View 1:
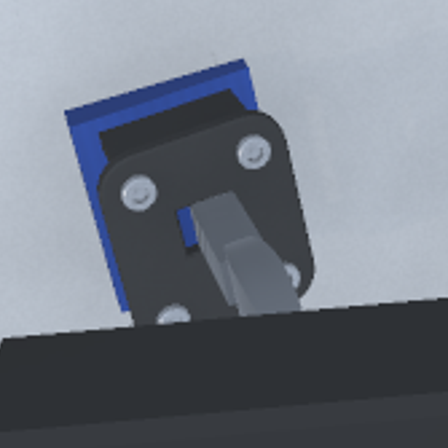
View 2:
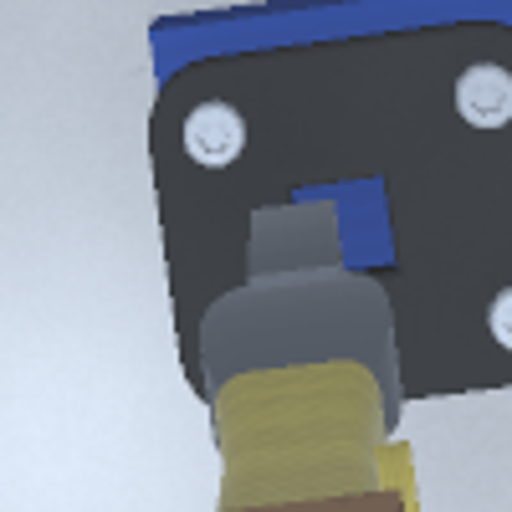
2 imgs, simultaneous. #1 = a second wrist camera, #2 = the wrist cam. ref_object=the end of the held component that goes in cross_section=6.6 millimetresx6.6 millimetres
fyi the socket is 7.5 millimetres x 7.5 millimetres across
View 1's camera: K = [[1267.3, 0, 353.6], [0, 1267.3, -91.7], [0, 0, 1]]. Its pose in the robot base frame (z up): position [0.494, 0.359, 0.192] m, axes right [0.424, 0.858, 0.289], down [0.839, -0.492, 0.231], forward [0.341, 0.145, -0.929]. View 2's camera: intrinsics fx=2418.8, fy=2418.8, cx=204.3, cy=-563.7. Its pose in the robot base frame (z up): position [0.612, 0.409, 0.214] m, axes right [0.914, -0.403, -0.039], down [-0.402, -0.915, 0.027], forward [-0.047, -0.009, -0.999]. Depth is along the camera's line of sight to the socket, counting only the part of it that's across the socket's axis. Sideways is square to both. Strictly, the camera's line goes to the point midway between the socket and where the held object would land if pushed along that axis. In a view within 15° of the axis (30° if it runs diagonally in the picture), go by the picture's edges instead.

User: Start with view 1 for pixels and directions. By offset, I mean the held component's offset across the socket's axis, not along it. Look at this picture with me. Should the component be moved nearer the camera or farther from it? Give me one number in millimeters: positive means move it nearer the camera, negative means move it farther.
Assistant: -3.2 mm
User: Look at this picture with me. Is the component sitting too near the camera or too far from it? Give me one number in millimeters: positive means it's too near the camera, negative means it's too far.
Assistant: +3.2 mm
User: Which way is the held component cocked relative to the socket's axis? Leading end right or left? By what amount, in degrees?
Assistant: Right, 1°
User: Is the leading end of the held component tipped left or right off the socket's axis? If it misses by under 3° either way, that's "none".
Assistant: none
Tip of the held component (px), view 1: (211, 211)
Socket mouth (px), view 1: (207, 225)
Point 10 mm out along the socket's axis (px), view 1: (225, 256)
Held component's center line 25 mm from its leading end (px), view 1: (260, 298)
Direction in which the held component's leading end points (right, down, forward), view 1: [-0.35, -0.23, 0.91]
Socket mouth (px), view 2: (343, 231)
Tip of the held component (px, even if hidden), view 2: (298, 237)
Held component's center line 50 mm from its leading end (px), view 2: (303, 489)
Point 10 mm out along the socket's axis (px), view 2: (344, 267)
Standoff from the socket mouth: 2.9 mm
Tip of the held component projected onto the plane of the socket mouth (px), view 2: (299, 228)
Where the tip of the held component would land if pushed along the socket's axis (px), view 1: (206, 202)
